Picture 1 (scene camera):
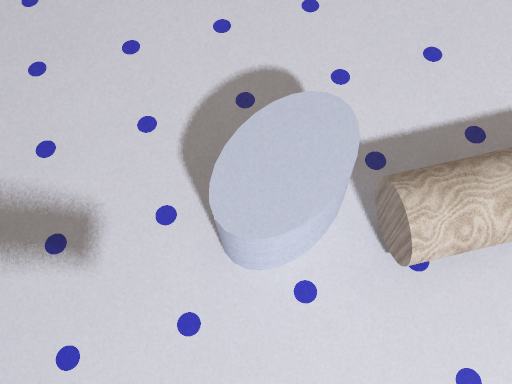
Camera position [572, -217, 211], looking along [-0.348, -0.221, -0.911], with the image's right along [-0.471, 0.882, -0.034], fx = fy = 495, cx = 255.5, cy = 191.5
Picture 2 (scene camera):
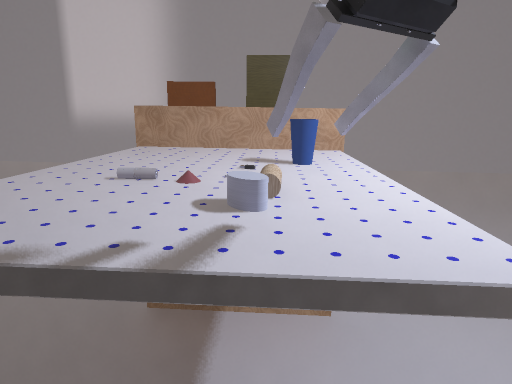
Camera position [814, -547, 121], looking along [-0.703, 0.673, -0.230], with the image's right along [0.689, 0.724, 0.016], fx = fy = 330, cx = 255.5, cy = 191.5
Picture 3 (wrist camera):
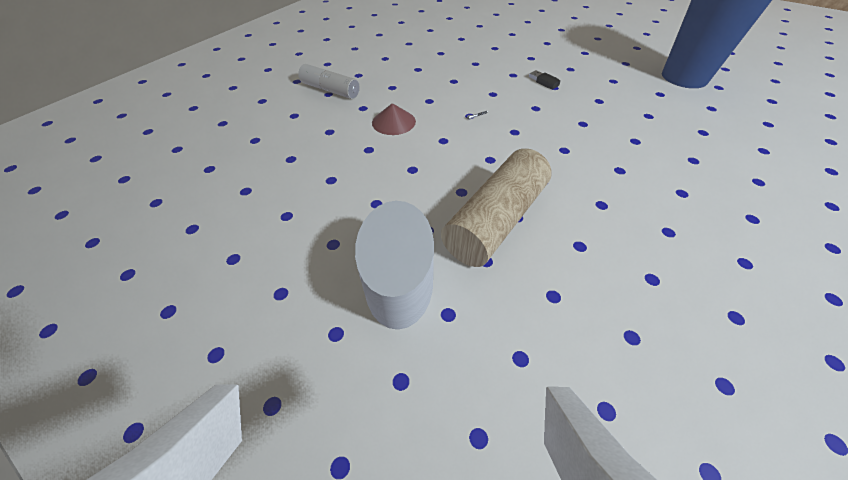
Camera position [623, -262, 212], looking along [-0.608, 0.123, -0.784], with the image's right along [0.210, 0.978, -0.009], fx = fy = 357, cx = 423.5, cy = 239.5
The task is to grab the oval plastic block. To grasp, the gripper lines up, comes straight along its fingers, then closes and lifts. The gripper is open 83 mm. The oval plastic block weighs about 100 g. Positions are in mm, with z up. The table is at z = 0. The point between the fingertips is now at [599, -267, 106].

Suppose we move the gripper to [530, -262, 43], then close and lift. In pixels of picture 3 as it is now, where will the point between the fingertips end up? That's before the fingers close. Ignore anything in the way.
[391, 302]

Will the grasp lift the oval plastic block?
No
